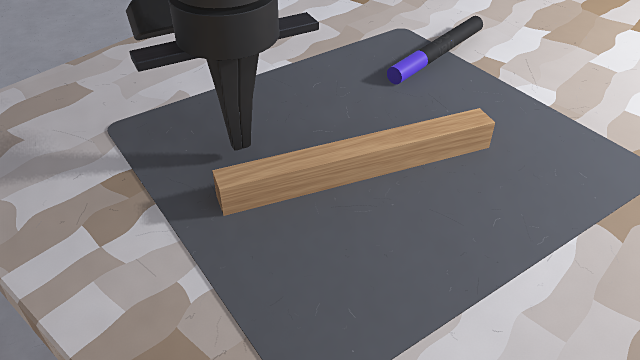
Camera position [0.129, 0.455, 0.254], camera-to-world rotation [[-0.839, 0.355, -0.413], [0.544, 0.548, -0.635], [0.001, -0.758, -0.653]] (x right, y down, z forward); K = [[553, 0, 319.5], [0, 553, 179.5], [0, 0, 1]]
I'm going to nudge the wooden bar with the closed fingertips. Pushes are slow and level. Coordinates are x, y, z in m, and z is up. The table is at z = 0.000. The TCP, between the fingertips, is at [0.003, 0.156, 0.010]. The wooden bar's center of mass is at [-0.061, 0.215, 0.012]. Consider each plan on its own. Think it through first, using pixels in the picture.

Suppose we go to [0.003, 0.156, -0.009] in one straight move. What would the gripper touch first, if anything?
Path of the gripper's tip: [241, 146] to [243, 167]
Height above the table: 0.010 m to -0.009 m
After 0.011 m, a finger hits the table at [241, 156].
Answer: The table

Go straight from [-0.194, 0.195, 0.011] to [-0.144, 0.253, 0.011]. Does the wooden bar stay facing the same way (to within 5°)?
Center of mass: [360, 158]
Path: [476, 91] to [484, 146]
Looking along the push, its line passes 0.088 m left of the center of mass.
Pushing on the left turns it clockwise.
Answer: No

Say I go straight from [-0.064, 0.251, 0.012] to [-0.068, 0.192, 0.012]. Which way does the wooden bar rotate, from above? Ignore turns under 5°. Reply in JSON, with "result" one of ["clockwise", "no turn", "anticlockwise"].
Center of mass: [360, 158]
Path: [396, 184] to [349, 138]
Looking along the push, its line passes 0.005 m right of the center of mass.
Pushing on the right turns it counterclockwise.
Answer: {"result": "anticlockwise"}

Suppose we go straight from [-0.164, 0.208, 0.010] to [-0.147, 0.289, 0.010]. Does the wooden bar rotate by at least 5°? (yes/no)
Center of mass: [360, 158]
Path: [460, 111] to [525, 174]
Looking along the push, its line passes 0.099 m left of the center of mass.
Pushing on the left turns it clockwise.
Answer: yes

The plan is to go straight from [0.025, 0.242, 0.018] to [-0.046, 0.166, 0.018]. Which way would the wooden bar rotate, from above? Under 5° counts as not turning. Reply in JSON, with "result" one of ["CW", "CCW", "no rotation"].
Center of mass: [360, 158]
Path: [271, 222] to [305, 124]
Looking along the push, its line passes 0.044 m left of the center of mass.
Pushing on the left turns it clockwise.
Answer: {"result": "CW"}

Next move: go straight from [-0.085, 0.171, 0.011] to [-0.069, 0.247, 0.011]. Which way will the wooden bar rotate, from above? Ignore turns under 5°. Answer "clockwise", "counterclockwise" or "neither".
Center of mass: [360, 158]
Path: [351, 118] to [397, 180]
Looking along the push, its line passes 0.014 m left of the center of mass.
Pushing on the left turns it clockwise.
Answer: clockwise
